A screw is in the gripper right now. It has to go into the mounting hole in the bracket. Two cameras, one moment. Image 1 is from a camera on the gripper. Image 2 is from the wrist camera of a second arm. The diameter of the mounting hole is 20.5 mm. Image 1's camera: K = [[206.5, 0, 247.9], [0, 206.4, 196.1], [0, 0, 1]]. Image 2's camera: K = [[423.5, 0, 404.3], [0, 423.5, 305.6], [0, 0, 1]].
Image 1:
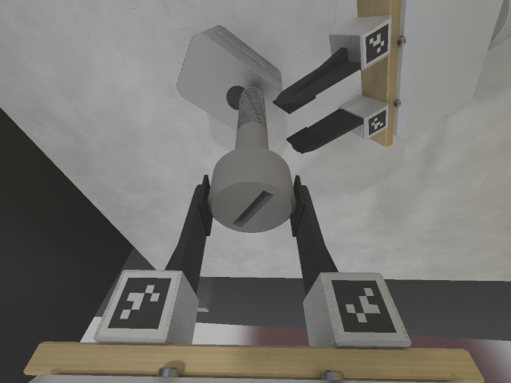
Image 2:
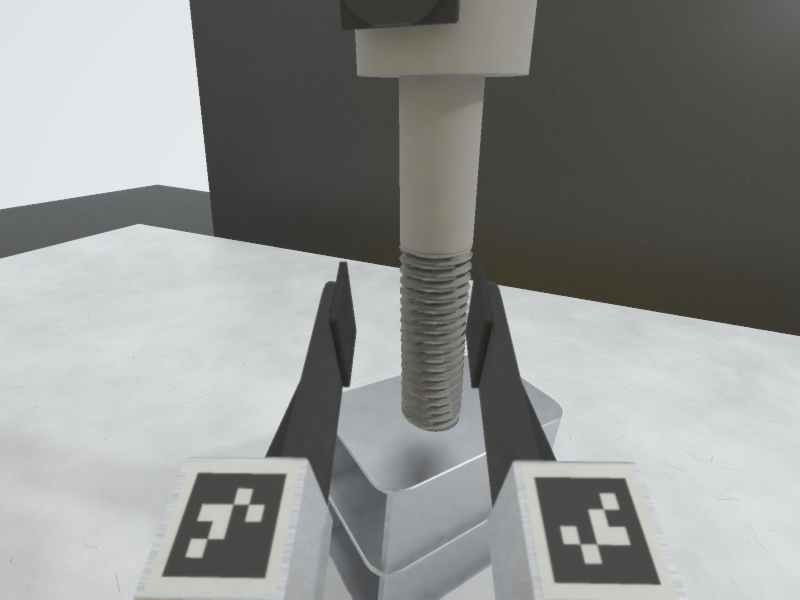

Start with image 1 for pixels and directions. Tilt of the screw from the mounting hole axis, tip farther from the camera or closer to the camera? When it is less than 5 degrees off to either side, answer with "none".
none
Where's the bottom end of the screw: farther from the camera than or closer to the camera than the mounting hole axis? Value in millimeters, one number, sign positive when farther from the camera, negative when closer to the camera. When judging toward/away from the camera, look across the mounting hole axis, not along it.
-7.7
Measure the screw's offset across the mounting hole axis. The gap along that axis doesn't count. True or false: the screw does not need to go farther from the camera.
False
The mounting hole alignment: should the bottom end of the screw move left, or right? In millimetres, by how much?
Left, 11.6 mm
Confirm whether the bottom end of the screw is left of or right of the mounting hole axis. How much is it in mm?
Right, 11.6 mm
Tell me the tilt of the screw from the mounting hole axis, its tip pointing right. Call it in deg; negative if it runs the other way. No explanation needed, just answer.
-5
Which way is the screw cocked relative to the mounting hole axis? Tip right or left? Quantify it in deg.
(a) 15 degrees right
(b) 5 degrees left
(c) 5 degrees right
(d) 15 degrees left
b
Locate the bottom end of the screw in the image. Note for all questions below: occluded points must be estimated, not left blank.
[252, 99]
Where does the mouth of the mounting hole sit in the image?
[237, 98]
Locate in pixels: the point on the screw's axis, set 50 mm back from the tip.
[251, 130]
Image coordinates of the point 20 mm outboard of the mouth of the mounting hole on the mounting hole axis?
[234, 106]
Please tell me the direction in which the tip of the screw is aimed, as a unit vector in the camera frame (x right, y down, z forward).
[0.01, -0.73, 0.68]
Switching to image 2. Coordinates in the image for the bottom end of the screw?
[430, 410]
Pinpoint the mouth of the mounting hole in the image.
[431, 412]
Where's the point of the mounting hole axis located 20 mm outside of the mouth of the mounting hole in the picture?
[438, 367]
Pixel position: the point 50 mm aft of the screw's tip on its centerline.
[435, 269]
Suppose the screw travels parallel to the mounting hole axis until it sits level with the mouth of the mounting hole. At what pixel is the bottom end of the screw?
[427, 438]
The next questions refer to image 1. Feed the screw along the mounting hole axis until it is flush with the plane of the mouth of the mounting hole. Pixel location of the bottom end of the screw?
[253, 94]
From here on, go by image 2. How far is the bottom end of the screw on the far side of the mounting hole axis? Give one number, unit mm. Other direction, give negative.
-13.9
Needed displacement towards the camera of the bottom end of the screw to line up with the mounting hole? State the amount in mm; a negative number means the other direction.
-13.9
